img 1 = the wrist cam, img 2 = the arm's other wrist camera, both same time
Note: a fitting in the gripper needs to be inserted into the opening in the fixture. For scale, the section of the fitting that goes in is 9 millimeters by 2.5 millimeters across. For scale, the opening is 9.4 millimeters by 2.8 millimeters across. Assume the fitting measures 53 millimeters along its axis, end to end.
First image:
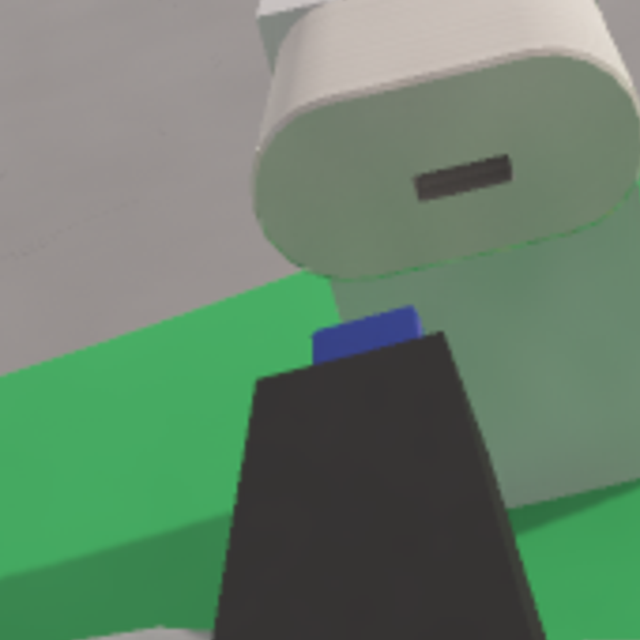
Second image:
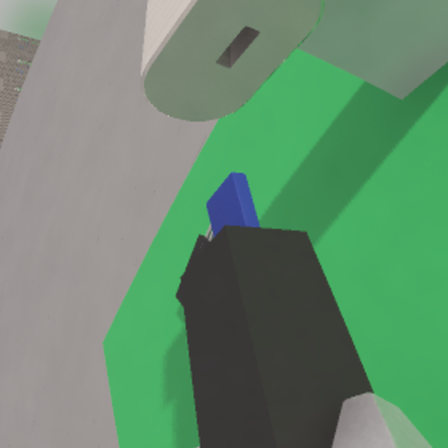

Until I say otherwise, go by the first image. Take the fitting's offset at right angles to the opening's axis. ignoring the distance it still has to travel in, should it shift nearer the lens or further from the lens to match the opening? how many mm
nearer the lens, 5.0 mm

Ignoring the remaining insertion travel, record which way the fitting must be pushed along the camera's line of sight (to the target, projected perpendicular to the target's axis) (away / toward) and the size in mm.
Toward, 5.0 mm

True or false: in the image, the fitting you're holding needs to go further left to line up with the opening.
False

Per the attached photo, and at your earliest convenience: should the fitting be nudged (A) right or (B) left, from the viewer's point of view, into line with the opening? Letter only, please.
A

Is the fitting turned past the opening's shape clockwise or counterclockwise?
counterclockwise

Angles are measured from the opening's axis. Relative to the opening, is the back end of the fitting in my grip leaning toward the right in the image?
Yes

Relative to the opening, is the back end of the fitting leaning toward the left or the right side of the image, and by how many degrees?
Toward the right side, 3 degrees

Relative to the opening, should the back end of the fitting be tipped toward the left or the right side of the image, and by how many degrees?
Toward the left side, 3 degrees

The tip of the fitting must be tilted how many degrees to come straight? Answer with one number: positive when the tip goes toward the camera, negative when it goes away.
-12°
